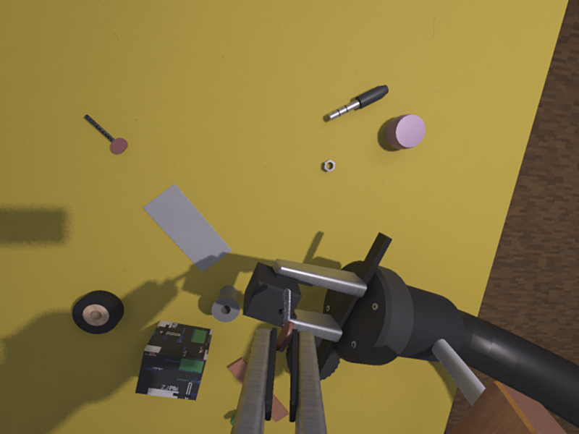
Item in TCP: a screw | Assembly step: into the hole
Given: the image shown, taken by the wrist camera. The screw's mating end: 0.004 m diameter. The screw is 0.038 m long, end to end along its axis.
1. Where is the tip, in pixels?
x=287, y=291

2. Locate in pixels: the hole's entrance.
x=281, y=311

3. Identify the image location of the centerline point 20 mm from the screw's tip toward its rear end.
x=285, y=316

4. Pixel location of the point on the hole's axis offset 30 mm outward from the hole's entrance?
x=285, y=343

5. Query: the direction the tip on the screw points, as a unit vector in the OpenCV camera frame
[0.02, -0.38, 0.93]

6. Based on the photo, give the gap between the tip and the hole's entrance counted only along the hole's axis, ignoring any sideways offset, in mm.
18

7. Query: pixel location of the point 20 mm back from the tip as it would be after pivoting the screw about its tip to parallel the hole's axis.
x=291, y=312

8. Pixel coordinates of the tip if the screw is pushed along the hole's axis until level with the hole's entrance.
x=284, y=277

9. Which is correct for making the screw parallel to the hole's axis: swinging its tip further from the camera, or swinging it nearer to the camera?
Further

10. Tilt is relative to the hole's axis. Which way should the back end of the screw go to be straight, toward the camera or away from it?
Toward the camera, by 5.8°.

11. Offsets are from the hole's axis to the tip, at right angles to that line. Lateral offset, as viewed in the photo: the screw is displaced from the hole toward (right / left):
Right

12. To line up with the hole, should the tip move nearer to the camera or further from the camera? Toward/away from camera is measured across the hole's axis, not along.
Further

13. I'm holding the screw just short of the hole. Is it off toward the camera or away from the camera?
It's off toward the camera.
